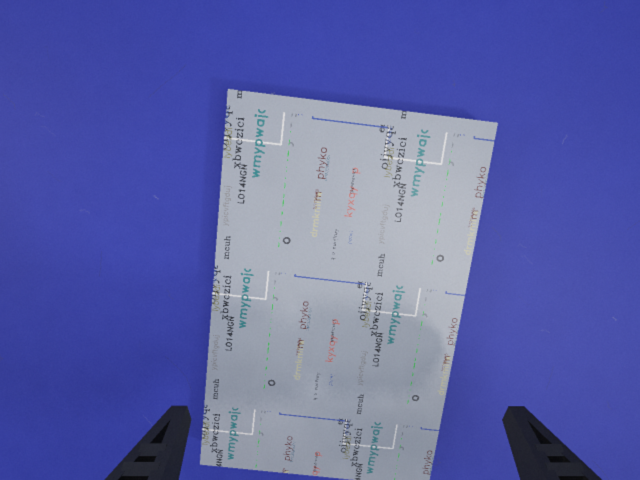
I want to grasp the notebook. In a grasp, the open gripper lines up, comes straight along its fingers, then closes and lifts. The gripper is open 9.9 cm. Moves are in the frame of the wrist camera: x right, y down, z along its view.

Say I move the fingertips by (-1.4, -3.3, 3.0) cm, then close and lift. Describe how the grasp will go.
A finger hits the notebook on the way in.
